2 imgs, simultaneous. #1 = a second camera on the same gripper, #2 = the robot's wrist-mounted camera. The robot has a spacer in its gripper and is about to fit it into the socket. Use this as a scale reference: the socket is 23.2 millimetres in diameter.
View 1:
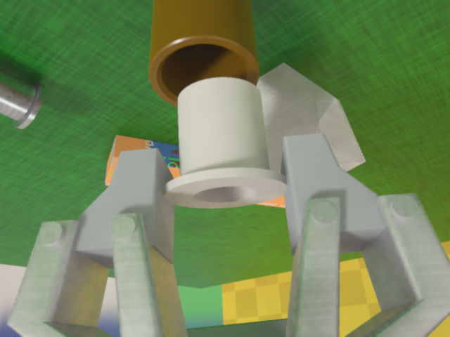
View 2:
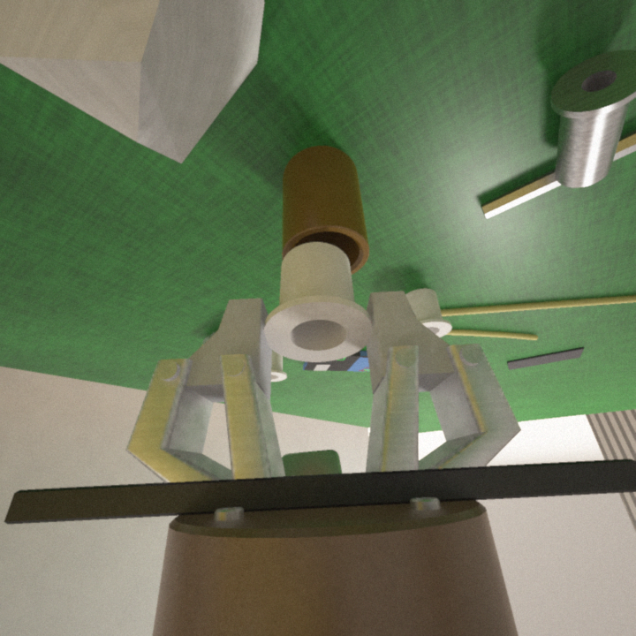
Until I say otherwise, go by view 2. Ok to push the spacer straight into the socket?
No. Swing the spacer's rear end 9° away from the camera, pivoting on its leading end. Shift the spacer 3.6 mm right and 2.1 mm away from the camera. Then push it straight in.
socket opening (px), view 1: (204, 79)
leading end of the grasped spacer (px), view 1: (219, 100)
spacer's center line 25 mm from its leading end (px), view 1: (226, 191)
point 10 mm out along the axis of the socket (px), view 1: (205, 110)
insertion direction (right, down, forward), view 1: [-0.05, -0.89, 0.46]
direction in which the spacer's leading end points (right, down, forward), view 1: [-0.07, -0.95, 0.31]
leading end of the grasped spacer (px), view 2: (315, 269)
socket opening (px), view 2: (325, 258)
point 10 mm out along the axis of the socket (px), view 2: (327, 282)
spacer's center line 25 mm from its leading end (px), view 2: (318, 333)
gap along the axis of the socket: 5.9 mm
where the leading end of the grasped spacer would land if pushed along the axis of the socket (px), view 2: (314, 254)
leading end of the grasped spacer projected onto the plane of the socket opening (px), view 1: (218, 83)
